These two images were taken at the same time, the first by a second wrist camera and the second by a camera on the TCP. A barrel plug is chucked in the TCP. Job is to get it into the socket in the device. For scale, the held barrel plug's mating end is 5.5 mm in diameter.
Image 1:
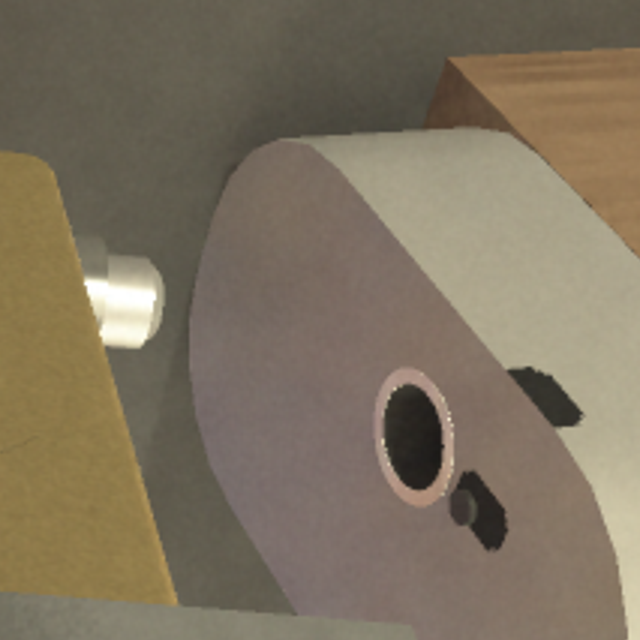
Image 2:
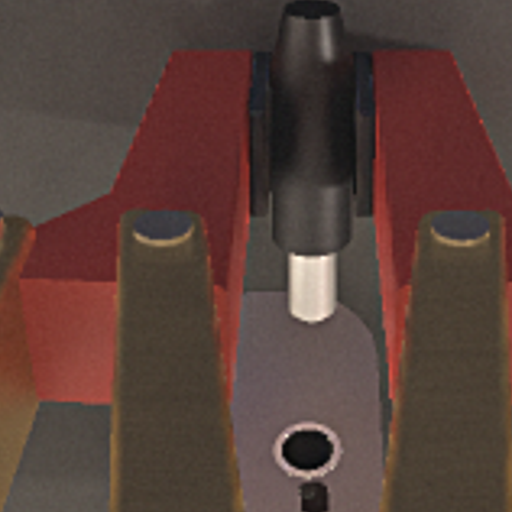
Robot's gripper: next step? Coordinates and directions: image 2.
Swing the barrel plug's back end 2° to the left and 14° nearer to the camera, pivoting on its tip. Move the barrel plug 1.5 mm to the left and 12.6 mm nearer to the camera. Then push it straight in.
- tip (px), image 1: (153, 304)
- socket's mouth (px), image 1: (413, 436)
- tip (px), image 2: (311, 312)
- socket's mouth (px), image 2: (307, 449)
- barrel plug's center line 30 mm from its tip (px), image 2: (311, 86)
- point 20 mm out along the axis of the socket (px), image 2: (300, 348)
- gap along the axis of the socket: 11.0 mm
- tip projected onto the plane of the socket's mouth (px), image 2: (314, 367)
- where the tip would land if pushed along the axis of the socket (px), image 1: (316, 291)
